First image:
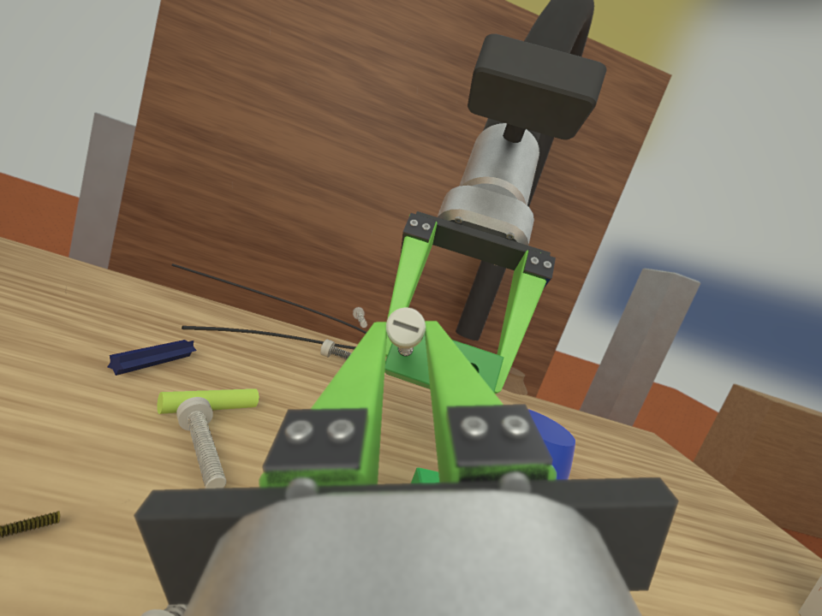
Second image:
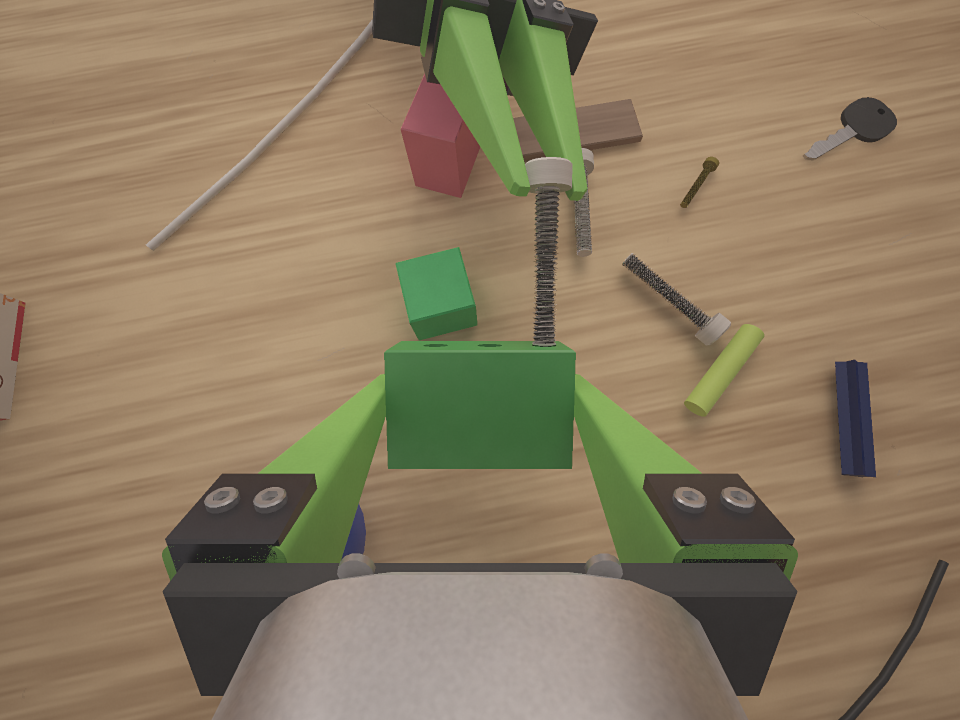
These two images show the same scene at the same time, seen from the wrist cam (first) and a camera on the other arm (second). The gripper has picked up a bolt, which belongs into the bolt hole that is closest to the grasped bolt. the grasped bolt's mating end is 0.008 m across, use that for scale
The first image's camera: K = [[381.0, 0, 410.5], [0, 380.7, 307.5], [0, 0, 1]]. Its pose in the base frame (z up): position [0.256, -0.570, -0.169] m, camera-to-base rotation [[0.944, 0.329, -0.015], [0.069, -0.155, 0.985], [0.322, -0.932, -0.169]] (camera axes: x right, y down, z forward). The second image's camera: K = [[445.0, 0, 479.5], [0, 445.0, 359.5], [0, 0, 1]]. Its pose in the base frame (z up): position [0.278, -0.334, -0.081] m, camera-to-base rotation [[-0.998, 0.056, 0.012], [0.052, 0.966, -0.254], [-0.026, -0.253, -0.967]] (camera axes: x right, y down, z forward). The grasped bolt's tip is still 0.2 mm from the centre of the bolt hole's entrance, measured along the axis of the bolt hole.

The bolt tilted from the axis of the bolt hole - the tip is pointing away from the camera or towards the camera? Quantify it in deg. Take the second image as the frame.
0.4 deg away
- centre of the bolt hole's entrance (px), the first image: [405, 348]
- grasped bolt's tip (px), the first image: [405, 348]
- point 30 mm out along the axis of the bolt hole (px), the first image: [405, 339]
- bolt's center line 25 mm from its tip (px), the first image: [405, 340]
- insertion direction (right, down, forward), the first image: [-0.01, 0.25, 0.97]
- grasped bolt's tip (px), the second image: [544, 344]
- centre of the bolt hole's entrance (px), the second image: [544, 345]
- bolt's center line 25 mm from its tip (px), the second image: [545, 268]
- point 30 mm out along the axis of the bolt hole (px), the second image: [546, 253]
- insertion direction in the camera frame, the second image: [0.00, 0.99, 0.15]
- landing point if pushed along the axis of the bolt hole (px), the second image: [544, 345]
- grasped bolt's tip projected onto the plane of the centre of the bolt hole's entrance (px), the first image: [405, 348]
